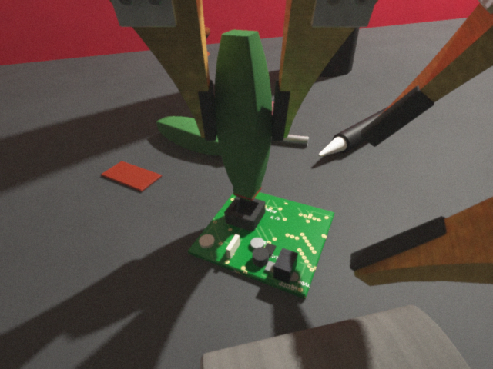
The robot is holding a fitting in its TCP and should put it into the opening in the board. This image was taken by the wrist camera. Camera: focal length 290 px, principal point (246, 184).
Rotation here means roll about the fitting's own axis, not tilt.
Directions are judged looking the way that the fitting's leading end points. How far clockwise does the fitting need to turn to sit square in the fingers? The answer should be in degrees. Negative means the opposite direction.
-29
